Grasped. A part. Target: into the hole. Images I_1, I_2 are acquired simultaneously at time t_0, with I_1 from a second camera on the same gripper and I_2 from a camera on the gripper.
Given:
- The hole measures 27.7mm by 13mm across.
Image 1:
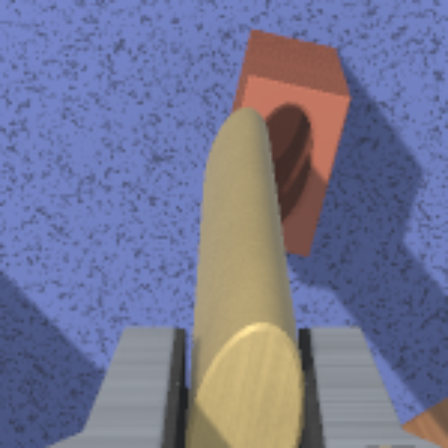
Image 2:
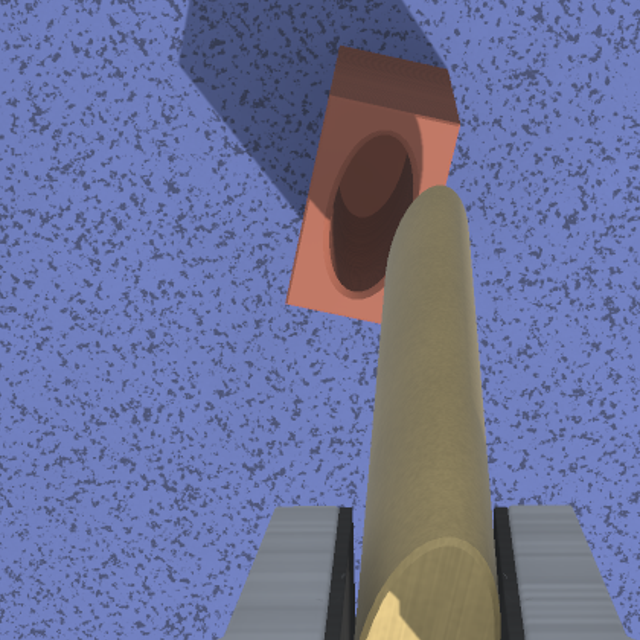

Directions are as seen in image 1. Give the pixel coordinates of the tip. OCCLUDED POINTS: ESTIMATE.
[236, 172]

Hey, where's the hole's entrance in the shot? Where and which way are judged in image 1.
[279, 168]

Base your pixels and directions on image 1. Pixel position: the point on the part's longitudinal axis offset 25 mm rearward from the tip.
[237, 210]

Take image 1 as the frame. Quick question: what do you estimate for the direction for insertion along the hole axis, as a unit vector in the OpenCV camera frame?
[0.04, -0.29, 0.96]

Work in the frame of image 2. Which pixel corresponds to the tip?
[426, 265]

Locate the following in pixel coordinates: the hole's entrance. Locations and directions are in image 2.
[370, 216]

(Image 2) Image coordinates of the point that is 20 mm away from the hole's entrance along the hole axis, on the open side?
[369, 251]

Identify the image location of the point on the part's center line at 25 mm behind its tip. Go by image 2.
[426, 325]

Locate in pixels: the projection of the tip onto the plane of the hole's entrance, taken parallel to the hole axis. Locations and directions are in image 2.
[424, 239]

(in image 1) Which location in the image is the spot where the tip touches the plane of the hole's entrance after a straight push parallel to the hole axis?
[237, 150]

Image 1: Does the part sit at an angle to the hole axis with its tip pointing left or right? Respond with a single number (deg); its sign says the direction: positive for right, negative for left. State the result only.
-2

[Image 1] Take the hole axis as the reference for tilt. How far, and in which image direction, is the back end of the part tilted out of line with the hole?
2° to the right

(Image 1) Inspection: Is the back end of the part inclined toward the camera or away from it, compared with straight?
The back end is inclined 2° toward the camera.

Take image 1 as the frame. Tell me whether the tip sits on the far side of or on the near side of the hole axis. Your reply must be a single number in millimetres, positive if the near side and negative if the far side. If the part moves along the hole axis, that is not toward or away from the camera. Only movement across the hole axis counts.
4.0

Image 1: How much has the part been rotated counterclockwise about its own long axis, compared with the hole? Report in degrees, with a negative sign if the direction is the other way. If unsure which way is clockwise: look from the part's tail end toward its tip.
2

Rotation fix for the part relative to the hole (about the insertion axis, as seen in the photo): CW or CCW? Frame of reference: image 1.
CW

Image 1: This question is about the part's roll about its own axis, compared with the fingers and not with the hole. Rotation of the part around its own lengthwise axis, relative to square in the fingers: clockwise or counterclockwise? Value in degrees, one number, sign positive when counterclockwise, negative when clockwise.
-12
